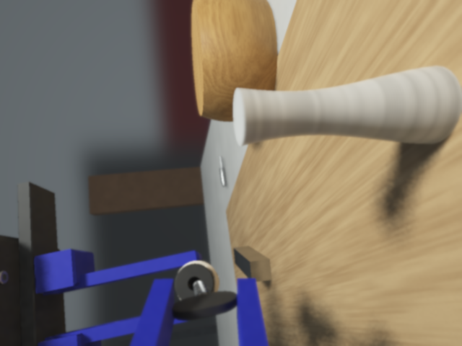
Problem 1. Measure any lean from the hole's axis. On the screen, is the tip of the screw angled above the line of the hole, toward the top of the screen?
Yes
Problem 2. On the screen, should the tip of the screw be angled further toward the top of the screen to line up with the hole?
No
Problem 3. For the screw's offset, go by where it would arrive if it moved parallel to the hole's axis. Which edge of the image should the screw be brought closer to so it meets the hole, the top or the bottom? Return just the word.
top
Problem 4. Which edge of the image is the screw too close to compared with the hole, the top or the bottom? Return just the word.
bottom
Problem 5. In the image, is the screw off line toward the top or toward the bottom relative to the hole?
Toward the bottom
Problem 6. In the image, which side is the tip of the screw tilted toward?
Left
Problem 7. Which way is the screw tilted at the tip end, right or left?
Left
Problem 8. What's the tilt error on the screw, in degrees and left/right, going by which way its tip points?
8° left
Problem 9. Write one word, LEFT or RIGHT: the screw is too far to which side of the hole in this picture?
RIGHT
